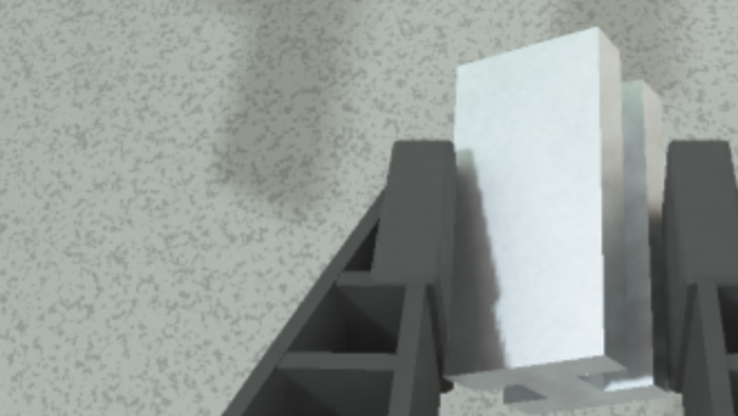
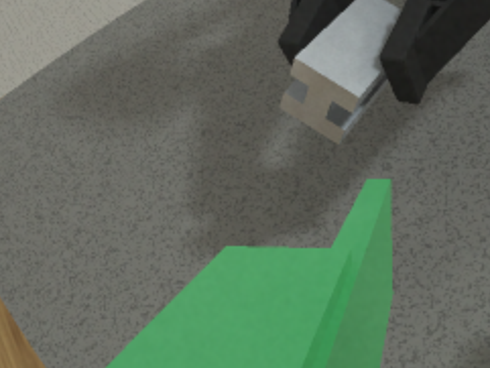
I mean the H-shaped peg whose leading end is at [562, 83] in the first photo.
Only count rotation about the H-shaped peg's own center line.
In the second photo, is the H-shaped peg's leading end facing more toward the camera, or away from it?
Toward

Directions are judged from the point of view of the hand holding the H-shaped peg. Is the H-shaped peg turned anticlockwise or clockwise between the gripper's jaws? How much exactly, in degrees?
Anticlockwise, 27°
